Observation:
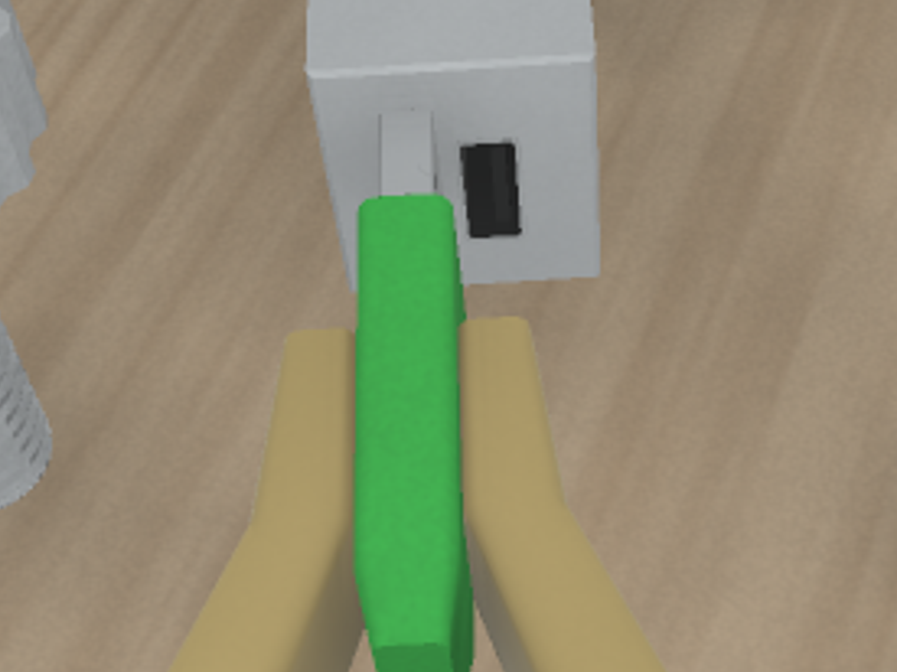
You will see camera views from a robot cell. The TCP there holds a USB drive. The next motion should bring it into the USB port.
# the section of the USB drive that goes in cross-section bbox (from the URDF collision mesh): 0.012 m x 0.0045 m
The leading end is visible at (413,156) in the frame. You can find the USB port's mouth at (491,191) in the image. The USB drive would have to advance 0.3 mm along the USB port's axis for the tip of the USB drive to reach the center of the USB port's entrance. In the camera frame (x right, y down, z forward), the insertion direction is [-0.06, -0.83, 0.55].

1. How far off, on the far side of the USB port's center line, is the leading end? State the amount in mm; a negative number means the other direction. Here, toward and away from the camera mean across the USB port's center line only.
-5

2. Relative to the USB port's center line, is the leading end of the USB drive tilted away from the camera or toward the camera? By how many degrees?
Toward, 1°

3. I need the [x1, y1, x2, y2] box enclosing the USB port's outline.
[458, 141, 521, 238]

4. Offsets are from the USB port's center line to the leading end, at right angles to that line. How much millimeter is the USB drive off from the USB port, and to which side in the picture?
7 mm to the left

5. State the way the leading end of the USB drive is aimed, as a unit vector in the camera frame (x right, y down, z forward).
[-0.05, -0.85, 0.53]

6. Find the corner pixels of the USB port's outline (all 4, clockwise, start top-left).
(458,144), (514,141), (521,235), (469,238)

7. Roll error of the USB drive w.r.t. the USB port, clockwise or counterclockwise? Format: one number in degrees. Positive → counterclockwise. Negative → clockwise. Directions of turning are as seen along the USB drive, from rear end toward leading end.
0

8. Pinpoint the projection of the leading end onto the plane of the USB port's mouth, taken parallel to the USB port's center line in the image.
(412,153)
